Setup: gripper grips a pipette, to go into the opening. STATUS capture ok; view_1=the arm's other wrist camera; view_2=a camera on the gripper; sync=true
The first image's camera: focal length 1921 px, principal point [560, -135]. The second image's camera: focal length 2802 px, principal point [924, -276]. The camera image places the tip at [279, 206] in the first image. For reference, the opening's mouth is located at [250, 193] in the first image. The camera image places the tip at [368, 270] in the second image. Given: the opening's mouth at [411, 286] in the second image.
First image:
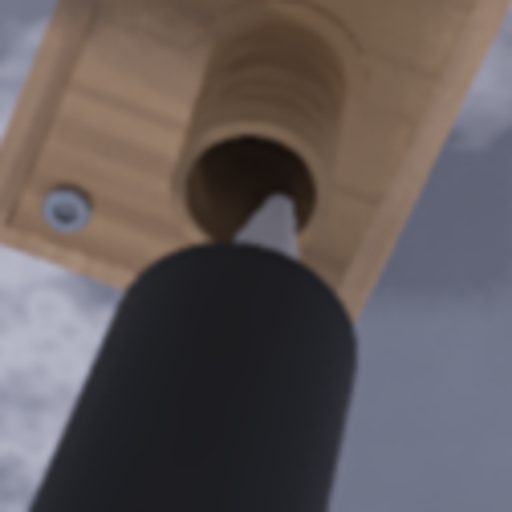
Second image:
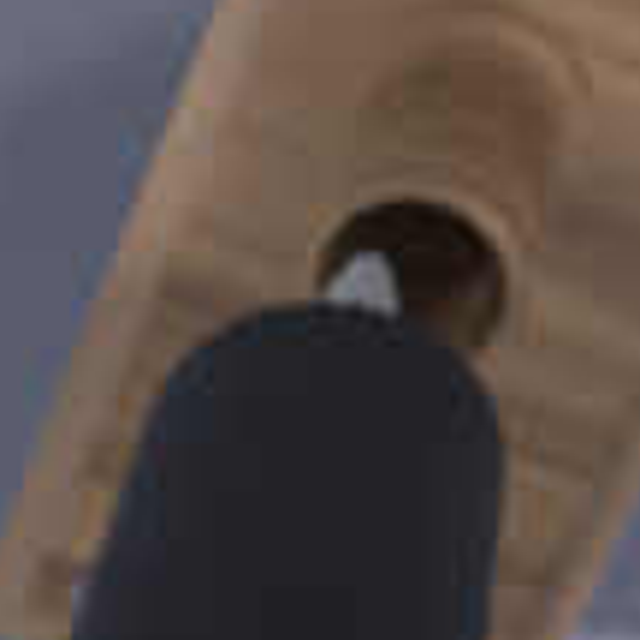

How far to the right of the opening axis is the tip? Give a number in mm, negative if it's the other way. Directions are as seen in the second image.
-2.9
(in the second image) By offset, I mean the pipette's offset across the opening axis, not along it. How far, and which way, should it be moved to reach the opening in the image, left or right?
2.9 mm right
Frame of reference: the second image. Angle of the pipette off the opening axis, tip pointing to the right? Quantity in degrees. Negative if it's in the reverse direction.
-3
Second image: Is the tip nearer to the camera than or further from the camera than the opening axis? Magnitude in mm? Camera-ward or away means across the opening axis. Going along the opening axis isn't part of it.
Nearer, 0.3 mm
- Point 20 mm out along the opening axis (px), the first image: [223, 313]
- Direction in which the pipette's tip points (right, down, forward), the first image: [0.02, -0.33, 0.94]
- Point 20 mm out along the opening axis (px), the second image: [357, 455]
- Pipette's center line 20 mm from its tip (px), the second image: [330, 436]
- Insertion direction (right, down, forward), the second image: [-0.02, -0.29, 0.96]
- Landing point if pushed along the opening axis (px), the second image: [369, 268]
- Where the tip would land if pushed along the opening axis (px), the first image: [279, 205]
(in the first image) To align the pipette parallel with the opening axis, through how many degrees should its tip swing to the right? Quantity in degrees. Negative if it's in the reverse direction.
-3
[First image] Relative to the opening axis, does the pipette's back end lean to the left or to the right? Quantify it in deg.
Left, 3°
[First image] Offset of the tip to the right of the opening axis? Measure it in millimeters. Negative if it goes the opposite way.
2.8
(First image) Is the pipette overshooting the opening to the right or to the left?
right
